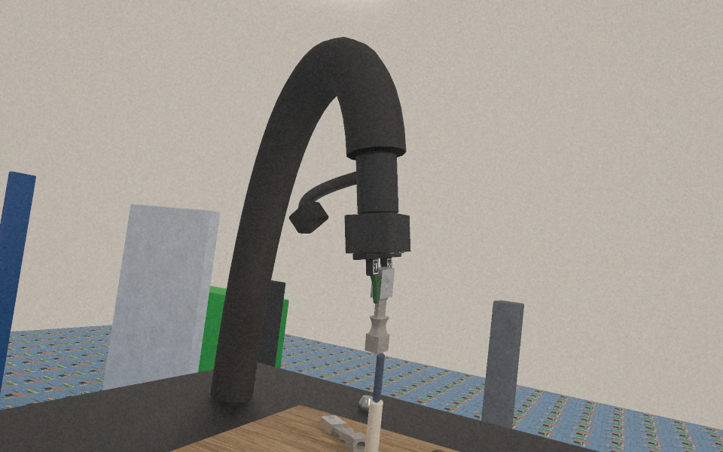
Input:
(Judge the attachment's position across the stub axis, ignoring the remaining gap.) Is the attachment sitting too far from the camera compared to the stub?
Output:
No
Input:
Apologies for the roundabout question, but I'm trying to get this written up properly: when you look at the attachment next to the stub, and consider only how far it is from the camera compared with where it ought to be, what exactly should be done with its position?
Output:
Move it farther from the camera
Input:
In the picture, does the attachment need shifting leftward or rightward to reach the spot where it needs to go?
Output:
It needs shifting rightward.
